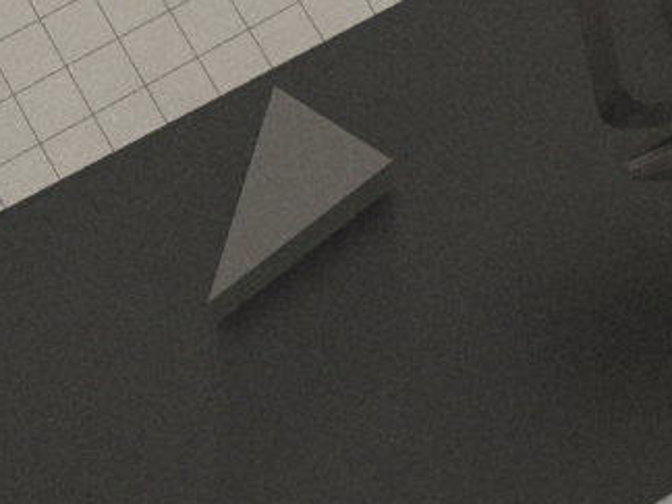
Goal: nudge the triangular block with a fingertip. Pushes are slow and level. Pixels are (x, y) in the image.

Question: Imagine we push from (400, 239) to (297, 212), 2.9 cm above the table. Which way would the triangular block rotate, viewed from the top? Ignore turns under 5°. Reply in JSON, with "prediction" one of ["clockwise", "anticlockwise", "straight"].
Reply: {"prediction": "clockwise"}

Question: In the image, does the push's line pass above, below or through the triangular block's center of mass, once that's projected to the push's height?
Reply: Below it

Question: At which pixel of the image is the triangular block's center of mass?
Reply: (294, 194)

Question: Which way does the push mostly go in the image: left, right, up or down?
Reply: left
